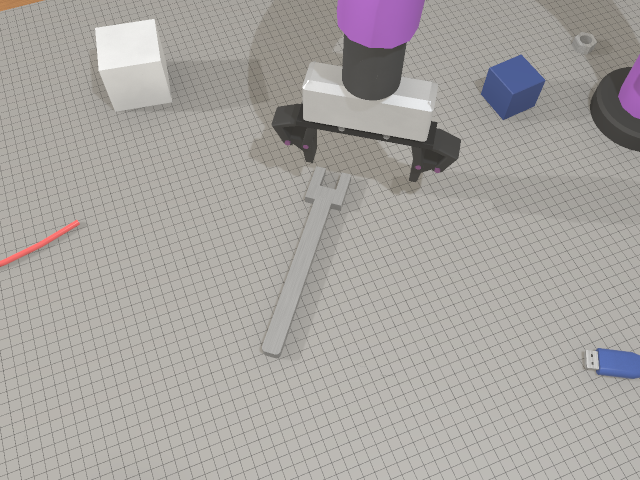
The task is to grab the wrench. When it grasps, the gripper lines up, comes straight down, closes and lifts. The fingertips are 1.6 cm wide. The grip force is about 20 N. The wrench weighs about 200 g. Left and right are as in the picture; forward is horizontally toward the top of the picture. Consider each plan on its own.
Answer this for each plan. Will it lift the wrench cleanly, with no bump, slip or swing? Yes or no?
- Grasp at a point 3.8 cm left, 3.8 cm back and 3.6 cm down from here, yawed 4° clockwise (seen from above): Yes
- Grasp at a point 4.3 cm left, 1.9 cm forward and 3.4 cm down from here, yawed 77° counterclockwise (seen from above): No
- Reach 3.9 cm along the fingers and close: No
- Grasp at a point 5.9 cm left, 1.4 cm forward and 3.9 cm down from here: No
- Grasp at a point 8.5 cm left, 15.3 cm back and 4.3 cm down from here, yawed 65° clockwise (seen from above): No
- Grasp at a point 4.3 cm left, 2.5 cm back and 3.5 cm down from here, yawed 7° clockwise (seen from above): Yes
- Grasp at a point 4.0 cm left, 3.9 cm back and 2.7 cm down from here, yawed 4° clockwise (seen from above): No
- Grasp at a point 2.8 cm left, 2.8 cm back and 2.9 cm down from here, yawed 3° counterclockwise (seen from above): No
